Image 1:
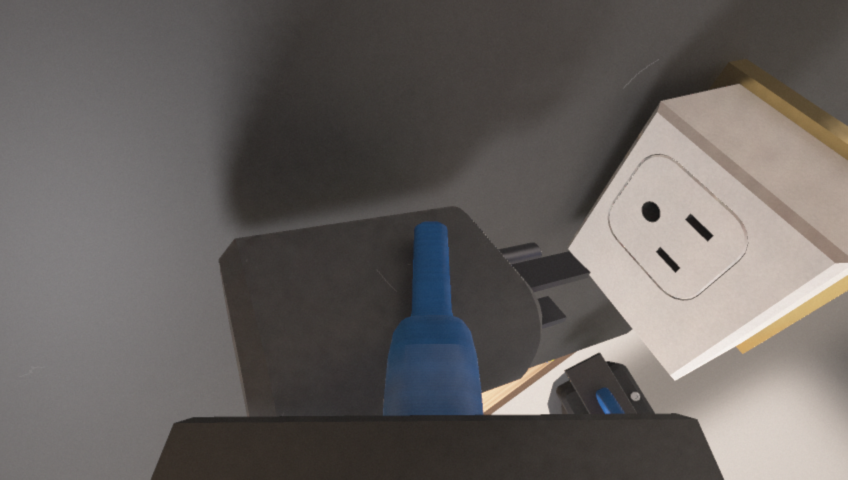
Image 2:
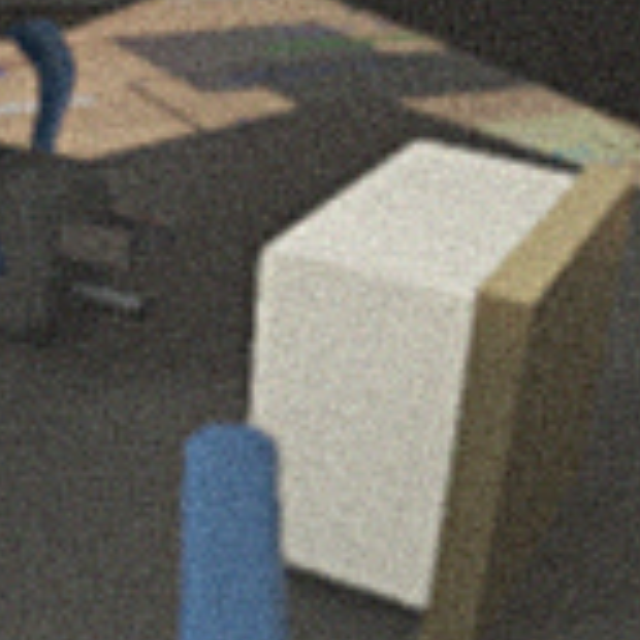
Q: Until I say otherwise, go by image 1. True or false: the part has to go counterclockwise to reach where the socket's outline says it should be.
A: False.
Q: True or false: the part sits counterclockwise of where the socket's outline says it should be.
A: True.
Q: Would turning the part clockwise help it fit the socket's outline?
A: Yes.
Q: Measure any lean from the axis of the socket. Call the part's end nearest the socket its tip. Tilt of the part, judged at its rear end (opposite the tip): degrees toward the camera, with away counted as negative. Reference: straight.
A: 4°
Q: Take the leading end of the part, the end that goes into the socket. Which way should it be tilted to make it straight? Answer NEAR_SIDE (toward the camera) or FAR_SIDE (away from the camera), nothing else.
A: NEAR_SIDE
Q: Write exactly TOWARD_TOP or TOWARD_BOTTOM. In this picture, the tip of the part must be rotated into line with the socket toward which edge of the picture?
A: TOWARD_TOP
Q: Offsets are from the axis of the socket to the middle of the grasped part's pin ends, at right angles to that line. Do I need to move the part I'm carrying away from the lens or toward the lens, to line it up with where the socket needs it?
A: I need to move it away from the lens.
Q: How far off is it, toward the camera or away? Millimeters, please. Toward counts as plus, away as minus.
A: +2 mm
